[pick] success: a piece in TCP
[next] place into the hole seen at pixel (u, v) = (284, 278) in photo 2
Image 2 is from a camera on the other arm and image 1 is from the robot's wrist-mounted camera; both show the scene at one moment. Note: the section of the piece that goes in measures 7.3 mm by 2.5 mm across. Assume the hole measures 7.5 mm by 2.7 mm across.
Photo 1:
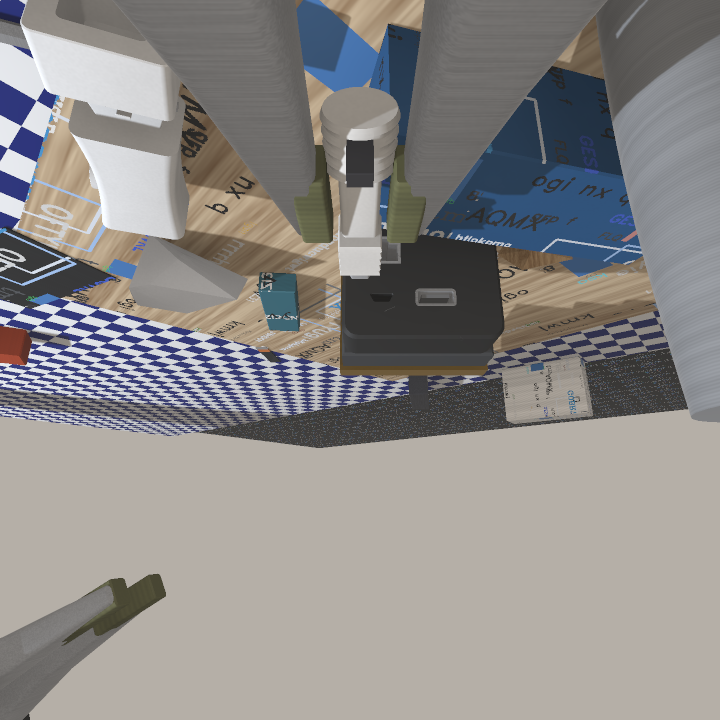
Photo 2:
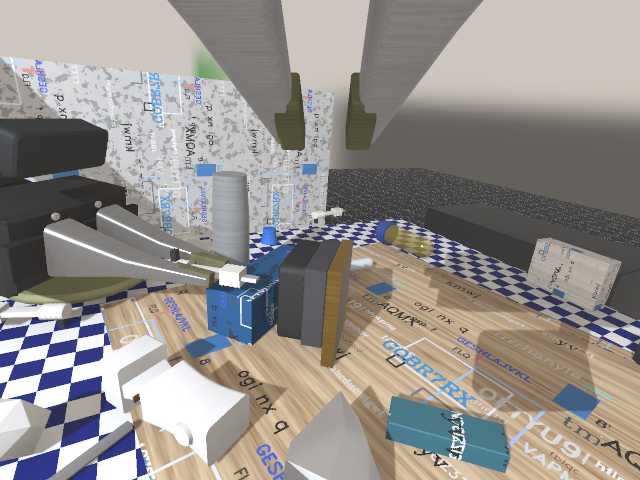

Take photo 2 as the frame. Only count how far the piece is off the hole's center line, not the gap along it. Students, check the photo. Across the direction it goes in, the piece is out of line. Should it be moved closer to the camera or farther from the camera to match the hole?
Farther
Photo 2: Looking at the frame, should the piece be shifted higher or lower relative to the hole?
Higher
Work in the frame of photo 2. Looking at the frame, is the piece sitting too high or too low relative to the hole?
Too low
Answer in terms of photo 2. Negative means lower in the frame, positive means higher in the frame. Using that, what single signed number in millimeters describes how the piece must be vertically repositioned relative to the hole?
+3 mm
